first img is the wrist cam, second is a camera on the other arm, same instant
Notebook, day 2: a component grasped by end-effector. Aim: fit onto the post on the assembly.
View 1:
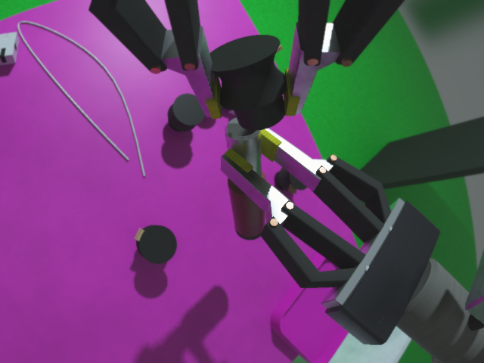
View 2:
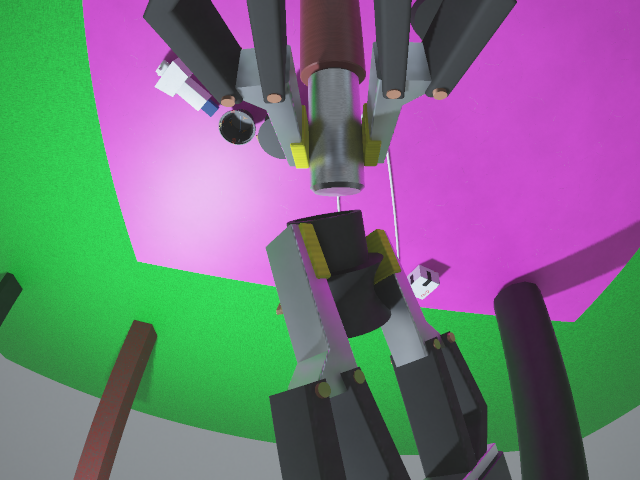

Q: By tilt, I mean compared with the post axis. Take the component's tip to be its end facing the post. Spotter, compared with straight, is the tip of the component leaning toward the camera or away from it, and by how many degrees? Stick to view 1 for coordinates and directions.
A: Toward the camera, 2°
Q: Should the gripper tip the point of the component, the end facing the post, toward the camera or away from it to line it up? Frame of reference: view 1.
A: Away from it
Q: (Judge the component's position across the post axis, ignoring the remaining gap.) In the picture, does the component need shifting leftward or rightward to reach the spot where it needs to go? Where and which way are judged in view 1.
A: It needs shifting leftward.
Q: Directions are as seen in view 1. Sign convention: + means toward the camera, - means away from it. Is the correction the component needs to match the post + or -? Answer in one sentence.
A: The correction is -.
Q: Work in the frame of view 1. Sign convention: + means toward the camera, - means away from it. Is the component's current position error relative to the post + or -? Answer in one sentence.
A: The error is +.
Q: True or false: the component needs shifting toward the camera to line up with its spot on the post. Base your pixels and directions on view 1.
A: False
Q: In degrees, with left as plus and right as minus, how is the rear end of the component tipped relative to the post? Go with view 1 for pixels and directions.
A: +14°
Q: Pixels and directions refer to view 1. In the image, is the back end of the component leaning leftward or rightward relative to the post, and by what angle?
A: Leftward, 14°
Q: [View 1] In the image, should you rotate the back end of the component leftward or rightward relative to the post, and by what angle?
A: Rightward, 14°
